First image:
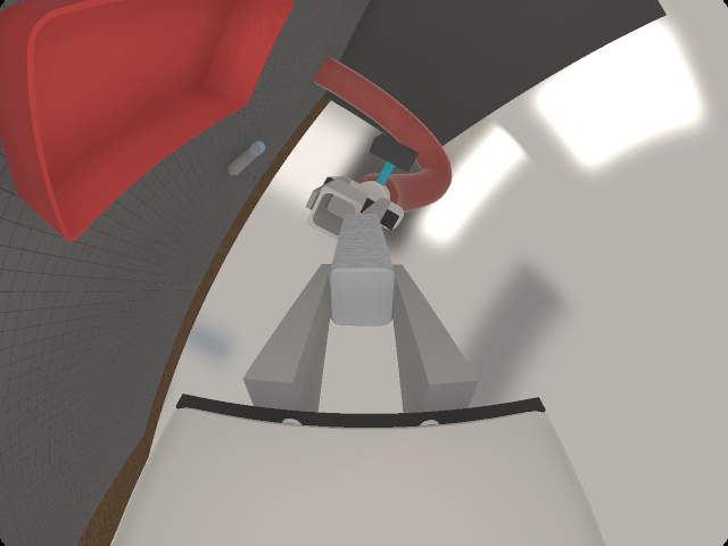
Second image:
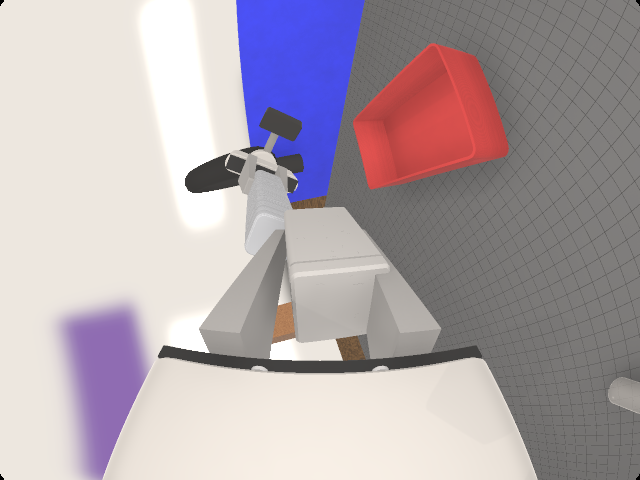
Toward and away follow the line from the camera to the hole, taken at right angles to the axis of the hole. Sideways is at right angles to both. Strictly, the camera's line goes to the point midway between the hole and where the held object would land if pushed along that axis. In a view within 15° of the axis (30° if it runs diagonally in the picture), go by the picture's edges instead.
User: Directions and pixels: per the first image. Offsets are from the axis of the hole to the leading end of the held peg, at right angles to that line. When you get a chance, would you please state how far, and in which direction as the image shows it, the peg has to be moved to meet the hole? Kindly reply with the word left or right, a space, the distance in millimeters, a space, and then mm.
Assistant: left 28.5 mm
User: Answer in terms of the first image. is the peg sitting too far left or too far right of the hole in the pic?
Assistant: too far right
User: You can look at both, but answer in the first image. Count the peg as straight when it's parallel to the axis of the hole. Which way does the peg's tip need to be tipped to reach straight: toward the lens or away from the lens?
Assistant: Toward the lens, by 3.3°.
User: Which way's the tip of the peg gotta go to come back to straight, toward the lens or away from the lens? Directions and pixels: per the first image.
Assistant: Toward
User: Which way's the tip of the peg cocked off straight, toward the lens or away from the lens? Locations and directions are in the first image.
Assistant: Away
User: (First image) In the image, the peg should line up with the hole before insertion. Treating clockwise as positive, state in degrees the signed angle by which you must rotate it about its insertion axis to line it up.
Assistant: +26.7°
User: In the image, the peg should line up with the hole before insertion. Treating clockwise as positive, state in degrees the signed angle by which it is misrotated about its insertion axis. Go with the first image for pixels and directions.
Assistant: -26.7°
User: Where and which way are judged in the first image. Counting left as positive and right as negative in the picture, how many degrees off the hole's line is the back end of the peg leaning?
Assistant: -4.4°
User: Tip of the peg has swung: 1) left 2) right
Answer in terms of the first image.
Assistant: 1
